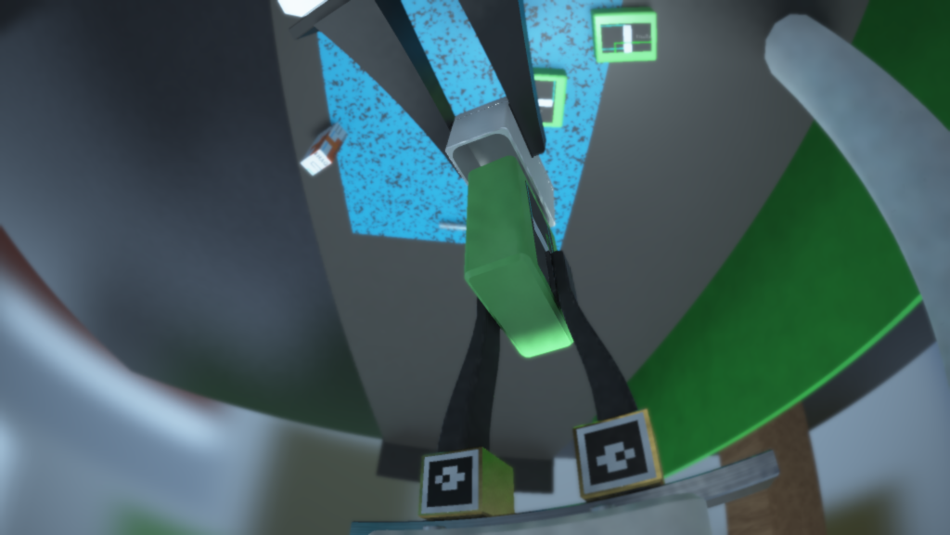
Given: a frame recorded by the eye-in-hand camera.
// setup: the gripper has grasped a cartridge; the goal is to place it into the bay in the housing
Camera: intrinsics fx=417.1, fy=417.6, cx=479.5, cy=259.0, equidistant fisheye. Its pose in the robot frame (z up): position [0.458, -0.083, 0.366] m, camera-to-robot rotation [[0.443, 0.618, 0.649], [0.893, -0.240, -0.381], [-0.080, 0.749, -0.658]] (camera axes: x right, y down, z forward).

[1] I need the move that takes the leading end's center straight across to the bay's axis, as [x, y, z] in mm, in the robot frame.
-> [-6.2, -2.0, 0.0]
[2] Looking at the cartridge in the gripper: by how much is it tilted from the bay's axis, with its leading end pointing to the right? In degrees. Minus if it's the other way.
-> -5.6
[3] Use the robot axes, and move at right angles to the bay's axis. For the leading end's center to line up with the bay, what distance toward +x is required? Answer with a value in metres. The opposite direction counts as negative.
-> -0.006
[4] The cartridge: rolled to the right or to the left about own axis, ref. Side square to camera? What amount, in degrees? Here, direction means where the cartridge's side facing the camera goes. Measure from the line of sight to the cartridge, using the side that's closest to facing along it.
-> Left, 18.2°
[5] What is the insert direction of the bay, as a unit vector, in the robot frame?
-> [0.00, 0.02, -1.00]
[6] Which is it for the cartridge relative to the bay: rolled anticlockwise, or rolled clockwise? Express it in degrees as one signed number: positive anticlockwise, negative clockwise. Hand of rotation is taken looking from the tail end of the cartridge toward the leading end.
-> 0.0
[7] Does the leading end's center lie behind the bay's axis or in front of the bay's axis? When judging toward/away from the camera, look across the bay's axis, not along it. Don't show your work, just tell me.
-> Behind
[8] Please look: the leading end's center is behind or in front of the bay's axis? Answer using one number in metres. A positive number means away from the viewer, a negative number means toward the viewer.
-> 0.005
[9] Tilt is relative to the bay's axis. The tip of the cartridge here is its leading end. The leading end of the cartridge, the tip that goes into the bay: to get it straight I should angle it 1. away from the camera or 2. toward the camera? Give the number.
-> 2
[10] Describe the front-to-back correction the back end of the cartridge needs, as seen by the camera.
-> Leaning away from the camera
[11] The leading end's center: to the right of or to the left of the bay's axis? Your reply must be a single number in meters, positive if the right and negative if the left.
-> 0.005
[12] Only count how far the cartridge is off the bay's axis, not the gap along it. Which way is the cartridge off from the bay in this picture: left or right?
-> right
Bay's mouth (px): x=503, y=189
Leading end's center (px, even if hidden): x=514, y=207
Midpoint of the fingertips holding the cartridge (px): x=523, y=270
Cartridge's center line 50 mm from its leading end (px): x=524, y=305
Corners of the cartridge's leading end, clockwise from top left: x=470, y=172, x=511, y=155, x=552, y=238, x=516, y=251
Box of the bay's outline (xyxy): [448, 130, 552, 238]
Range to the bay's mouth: 16.5 cm
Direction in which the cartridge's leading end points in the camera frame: [0.00, -0.69, 0.73]
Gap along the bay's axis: 0.005 m
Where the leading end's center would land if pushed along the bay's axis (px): x=514, y=199
